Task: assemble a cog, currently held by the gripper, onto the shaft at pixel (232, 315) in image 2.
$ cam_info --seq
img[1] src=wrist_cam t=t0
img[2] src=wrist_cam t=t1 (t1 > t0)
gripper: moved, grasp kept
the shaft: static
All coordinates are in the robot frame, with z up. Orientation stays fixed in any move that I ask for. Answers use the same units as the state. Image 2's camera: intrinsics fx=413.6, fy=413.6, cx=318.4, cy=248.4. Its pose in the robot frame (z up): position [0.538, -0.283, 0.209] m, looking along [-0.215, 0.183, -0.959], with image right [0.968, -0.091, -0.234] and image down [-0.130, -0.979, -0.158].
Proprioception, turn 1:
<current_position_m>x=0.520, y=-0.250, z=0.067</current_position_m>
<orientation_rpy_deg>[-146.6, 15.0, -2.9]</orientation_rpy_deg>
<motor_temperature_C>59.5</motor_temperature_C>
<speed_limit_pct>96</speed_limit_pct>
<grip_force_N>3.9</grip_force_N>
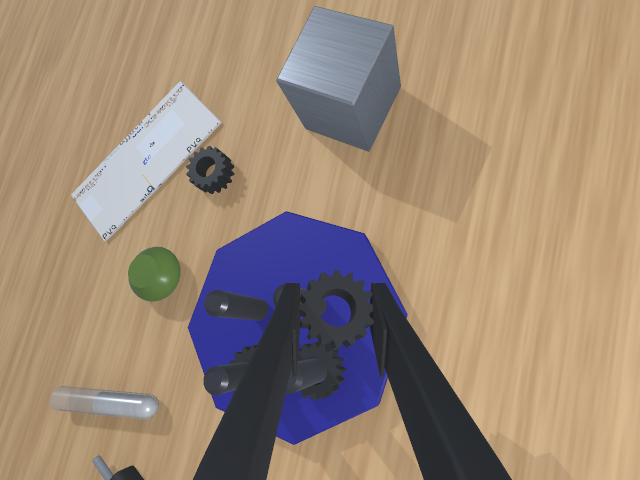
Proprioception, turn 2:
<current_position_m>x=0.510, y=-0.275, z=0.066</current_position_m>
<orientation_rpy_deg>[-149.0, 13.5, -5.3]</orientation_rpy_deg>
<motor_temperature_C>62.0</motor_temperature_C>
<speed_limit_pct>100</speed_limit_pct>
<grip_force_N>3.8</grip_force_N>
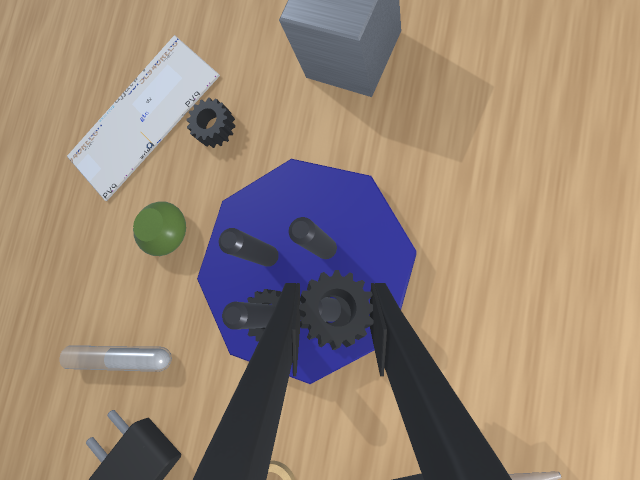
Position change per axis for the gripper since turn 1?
x=-0.010, y=-0.025, z=-0.001
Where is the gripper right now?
x=0.510, y=-0.275, z=0.066
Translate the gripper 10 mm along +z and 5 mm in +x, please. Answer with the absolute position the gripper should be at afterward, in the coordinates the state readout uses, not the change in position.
x=0.515, y=-0.275, z=0.076
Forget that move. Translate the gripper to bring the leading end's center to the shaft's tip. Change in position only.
x=-0.041, y=0.003, z=-0.006
